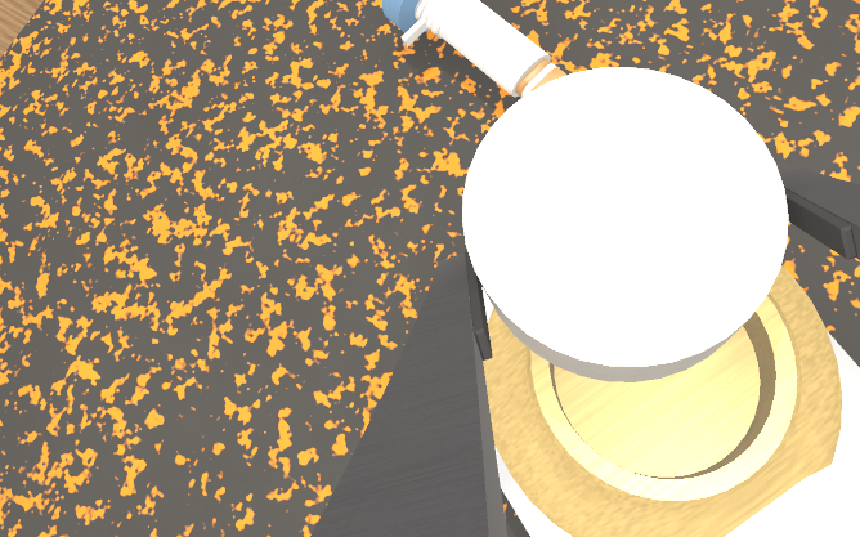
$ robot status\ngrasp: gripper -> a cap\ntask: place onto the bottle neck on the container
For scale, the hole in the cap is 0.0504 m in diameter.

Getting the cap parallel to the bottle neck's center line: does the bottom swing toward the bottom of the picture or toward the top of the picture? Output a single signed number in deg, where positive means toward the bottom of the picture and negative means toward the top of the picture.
-2
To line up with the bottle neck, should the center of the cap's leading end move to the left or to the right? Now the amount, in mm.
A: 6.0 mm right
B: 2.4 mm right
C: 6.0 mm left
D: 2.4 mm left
A
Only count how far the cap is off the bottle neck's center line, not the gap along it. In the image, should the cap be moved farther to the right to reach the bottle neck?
Yes
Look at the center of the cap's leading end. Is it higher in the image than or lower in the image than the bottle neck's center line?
higher
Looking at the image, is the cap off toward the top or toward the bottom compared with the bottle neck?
It's off toward the top of the image.
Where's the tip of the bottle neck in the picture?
(658, 361)
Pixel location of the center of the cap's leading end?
(614, 239)
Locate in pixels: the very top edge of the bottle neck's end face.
(645, 238)
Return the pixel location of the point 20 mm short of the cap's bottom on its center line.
(618, 205)
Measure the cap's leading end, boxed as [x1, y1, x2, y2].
[476, 114, 762, 382]
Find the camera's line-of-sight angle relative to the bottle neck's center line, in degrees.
7°
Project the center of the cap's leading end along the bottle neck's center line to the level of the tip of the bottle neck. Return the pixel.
(614, 240)
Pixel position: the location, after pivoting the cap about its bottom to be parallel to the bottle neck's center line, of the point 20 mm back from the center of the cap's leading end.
(615, 209)
